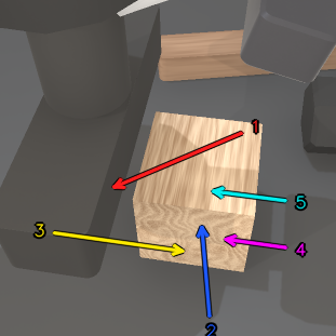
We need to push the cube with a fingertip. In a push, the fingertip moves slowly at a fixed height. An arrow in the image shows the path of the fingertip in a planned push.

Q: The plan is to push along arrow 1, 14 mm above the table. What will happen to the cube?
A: It slides, and turns counterclockwise by about 35° (seen from above).
